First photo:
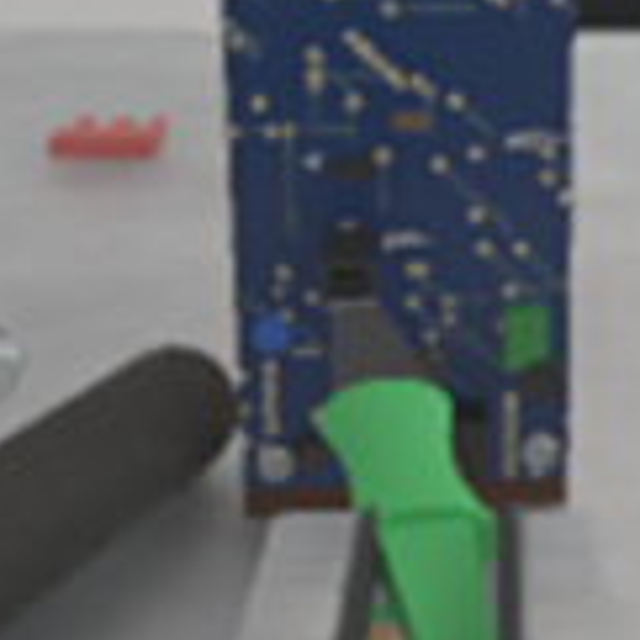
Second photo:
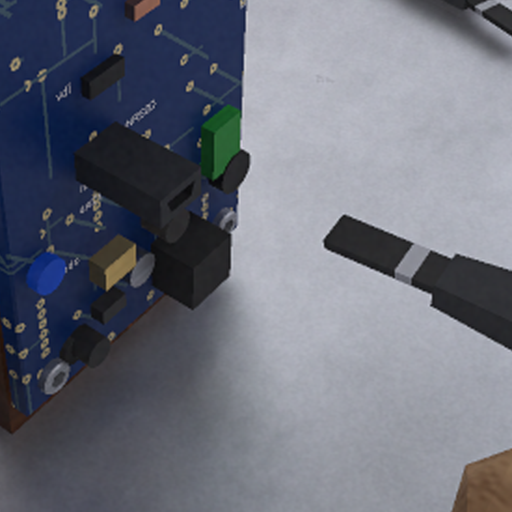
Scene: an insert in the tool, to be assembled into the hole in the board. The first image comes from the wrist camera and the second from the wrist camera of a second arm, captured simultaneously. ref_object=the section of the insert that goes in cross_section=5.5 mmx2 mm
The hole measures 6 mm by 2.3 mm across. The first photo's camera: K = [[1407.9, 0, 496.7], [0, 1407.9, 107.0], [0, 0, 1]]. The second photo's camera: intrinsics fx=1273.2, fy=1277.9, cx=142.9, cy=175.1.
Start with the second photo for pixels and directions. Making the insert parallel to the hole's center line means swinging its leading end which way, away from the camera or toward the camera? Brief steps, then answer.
Leading end at [332, 232]
20 mm back along its center line: [486, 297]
If it were straight, that would be at [477, 309]
The difference has a component of 3.1 px away from the camera
At about 2.09 px/mm, that's 3.1 / 2.09 = 1.5 mm
Its back end leans asin(1.5 / 20) = 4° that way, so its leading end points toward the camera
Answer: away

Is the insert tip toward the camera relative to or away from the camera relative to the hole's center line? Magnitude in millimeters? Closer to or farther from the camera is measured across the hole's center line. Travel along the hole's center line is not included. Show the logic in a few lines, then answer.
The second photo: leading end at [332, 232], hole at [181, 197]
The first photo: leading end at [345, 282], hole at [348, 277]
Let g be the gap along the axis, d the offset away from the second photo's camera, and s the offset downward in the second photo
s ≈ -5.3 mm
In the second photo it looks 18.4 mm out along the axis: 0.89 g + 0.46 d + 0.01 s = 18.4
In the first photo it looks -0.4 mm across the axis (right is positive): 0.69 d - 0.72 s = -0.4
Solving: g = 23.9 mm, d = -6.1 mm
Answer: toward, 6.1 mm

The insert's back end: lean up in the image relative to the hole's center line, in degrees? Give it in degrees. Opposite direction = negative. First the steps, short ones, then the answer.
Leading end at [332, 232]
20 mm back along its center line: [486, 297]
If it were straight, that would be at [477, 309]
The difference has a component of 14.7 px up in the image
At about 8.65 px/mm, that's 14.7 / 8.65 = 1.7 mm
Its back end leans asin(1.7 / 20) = 5° that way, so its leading end points down in the image
Answer: +5

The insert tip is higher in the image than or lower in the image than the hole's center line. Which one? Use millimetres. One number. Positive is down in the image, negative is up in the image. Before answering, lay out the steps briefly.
Leading end at [332, 232], hole at [181, 197]
Gap along the axis ≈ 23.8 mm
Pushed straight in, it lands at [181, 152]
Its miss has a component of 39.7 px up in the image
Scale that way ≈ 7.46 px/mm
Offset = 39.7 / 7.46 = 5.3 mm
Answer: -5.3
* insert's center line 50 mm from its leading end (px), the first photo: [397, 459]
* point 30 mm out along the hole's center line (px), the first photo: [346, 358]
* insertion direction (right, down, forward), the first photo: [-0.09, -0.23, 0.97]
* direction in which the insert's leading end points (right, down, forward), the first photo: [-0.20, -0.23, 0.95]
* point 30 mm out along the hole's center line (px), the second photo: [368, 301]
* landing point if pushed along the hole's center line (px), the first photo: [347, 225]

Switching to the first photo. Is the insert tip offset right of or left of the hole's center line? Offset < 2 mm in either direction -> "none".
none

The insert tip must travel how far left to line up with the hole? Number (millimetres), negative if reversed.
-0.4
